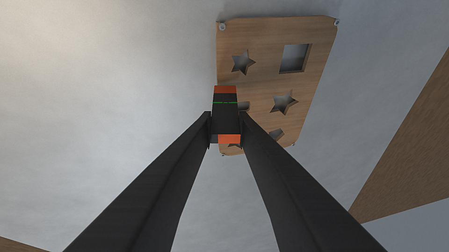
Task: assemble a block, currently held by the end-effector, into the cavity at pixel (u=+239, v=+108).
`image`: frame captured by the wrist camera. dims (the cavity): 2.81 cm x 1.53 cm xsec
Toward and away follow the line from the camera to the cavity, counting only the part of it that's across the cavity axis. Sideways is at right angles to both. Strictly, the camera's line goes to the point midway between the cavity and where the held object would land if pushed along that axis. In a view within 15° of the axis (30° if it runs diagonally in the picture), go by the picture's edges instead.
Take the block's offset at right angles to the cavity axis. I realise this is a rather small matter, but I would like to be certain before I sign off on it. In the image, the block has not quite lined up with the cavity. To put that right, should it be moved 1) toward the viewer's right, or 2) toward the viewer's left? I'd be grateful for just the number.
1

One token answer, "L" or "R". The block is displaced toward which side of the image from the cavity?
L

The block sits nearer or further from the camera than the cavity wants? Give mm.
Nearer, 38.2 mm.

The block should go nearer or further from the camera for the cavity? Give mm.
Further, 38.2 mm.

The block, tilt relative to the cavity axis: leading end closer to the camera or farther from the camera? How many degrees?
Farther, 4 degrees

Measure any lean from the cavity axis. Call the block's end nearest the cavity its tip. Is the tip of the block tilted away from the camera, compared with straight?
Yes

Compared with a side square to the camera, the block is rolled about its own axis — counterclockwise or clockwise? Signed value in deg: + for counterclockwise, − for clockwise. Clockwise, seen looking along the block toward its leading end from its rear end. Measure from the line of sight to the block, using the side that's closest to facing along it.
0
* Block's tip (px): (225, 89)
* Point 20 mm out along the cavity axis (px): (244, 118)
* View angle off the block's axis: 29 degrees
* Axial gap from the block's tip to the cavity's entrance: 10.3 mm
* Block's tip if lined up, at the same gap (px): (241, 113)
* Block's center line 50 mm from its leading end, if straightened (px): (236, 118)
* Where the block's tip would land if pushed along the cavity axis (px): (223, 84)
